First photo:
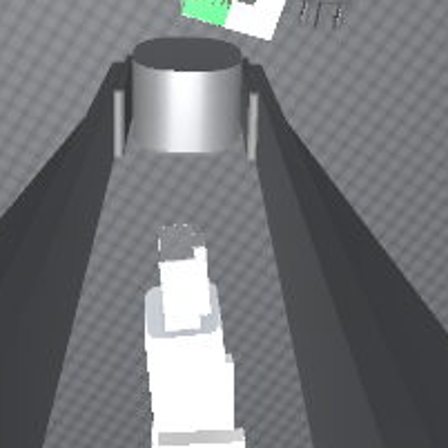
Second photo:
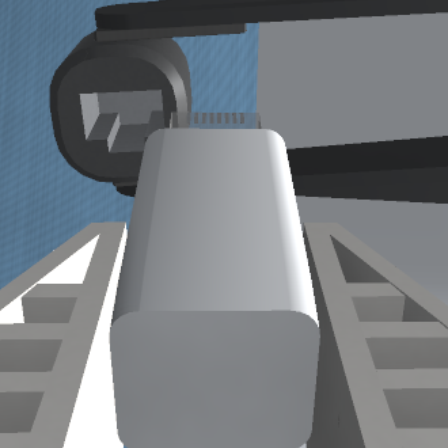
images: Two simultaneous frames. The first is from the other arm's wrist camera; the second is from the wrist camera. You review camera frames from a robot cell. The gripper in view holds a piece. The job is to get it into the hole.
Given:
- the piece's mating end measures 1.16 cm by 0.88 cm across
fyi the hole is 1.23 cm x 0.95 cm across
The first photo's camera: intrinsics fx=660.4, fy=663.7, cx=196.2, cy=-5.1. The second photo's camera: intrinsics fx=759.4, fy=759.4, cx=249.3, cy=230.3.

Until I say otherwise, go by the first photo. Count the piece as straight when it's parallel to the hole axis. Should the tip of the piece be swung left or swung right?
It should be swung right.
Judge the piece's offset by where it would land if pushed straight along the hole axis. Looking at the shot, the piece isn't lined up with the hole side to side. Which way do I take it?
Right
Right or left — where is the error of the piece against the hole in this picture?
Left
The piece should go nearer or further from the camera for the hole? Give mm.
Further, 14 mm.
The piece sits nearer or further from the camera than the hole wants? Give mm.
Nearer, 14 mm.
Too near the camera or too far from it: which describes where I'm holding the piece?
Too near the camera.
